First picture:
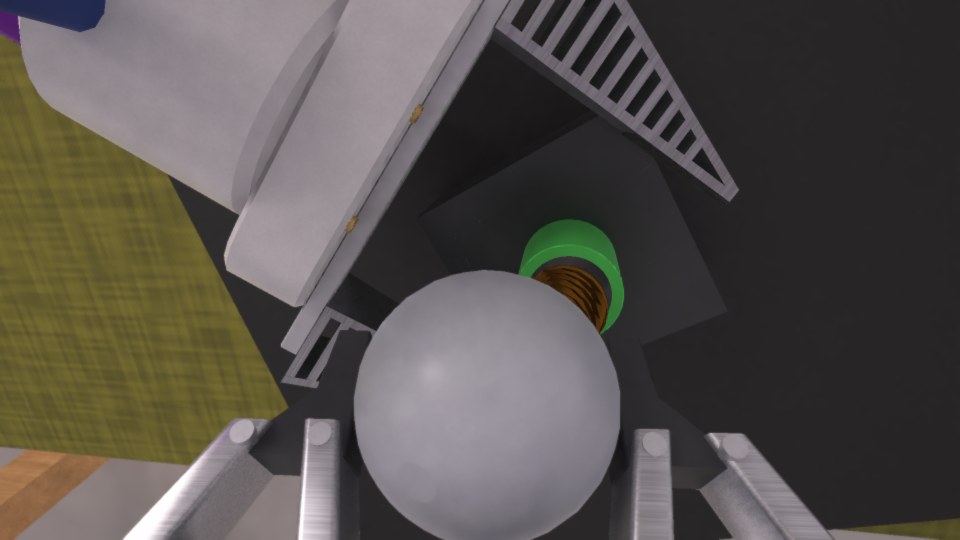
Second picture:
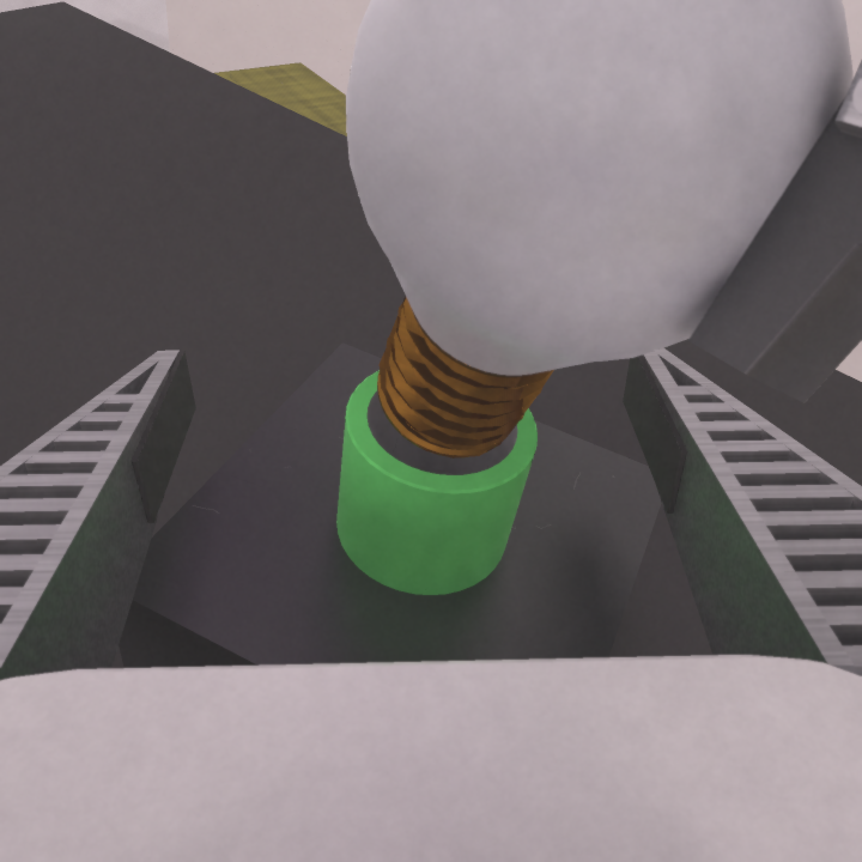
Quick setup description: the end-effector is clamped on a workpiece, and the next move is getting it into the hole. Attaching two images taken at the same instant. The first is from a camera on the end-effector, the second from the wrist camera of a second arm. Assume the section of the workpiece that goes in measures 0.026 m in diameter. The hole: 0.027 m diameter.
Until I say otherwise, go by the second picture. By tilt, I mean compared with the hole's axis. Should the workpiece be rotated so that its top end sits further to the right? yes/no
no
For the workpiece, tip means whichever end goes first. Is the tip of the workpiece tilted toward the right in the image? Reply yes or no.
no
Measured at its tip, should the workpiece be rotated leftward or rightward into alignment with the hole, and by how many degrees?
Rightward, 9.3°
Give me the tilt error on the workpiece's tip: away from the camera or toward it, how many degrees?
Away from the camera, 14.3°
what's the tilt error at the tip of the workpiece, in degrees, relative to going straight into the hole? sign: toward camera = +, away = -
-14.3°
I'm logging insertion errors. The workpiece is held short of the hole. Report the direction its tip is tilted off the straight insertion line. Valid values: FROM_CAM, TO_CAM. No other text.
FROM_CAM
